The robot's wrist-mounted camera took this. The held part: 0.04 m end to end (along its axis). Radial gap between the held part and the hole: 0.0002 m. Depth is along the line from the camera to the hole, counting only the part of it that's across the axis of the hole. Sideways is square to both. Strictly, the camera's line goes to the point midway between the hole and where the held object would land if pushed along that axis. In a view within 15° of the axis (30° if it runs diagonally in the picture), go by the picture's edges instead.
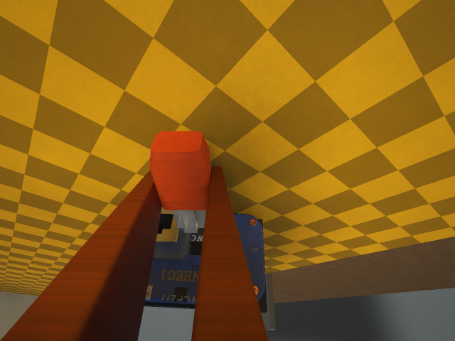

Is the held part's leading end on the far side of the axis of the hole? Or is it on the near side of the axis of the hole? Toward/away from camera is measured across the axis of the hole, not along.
Near side

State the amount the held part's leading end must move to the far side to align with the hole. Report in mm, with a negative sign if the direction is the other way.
10

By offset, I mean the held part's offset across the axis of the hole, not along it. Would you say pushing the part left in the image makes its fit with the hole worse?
No

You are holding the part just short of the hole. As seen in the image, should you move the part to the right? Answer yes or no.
No

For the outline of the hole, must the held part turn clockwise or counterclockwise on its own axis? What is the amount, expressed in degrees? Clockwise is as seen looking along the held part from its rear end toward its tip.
Clockwise, 3 deg

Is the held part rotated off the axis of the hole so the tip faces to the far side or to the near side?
Near side

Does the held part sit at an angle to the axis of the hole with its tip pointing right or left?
Left

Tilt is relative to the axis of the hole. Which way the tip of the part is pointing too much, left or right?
It points too much to the left.

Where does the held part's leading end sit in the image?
(192, 221)

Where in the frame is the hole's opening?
(158, 220)

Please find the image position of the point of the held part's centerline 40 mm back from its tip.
(177, 141)

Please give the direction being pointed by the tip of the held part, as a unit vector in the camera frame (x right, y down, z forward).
[0.00, 0.73, 0.69]

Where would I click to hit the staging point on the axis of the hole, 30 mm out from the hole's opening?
(135, 181)

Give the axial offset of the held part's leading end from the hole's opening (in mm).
5 mm

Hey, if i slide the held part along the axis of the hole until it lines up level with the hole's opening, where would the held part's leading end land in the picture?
(194, 226)

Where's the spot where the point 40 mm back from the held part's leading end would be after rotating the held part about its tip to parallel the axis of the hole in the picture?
(173, 157)
